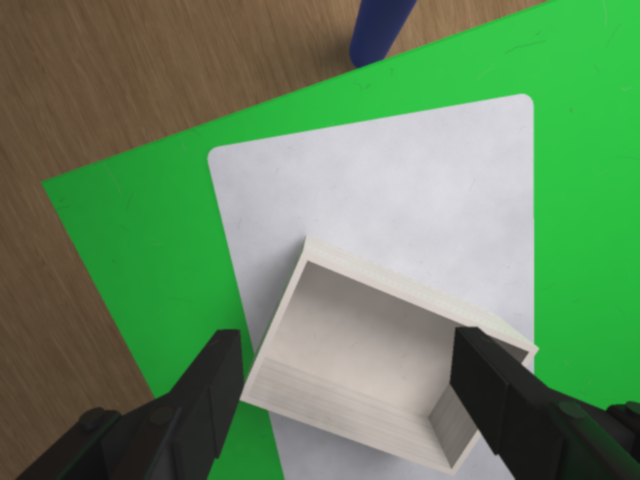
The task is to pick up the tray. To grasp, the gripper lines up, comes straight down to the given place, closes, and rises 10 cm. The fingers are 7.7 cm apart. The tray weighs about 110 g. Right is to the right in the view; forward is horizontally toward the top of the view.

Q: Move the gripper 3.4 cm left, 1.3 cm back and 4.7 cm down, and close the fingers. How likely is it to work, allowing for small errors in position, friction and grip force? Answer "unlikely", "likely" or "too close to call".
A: unlikely

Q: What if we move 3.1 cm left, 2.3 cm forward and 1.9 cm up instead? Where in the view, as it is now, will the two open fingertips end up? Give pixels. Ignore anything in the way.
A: [111, 327] and [380, 325]

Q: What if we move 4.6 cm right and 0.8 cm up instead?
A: [371, 371] and [595, 369]

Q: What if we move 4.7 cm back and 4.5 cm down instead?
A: [268, 383] and [407, 381]

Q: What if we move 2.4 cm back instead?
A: [246, 413] and [445, 411]

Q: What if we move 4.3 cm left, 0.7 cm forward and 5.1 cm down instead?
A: [185, 288] and [330, 286]

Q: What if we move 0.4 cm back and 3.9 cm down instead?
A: [262, 317] and [416, 315]

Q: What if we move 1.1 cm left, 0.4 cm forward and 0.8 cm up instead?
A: [203, 363] and [431, 360]
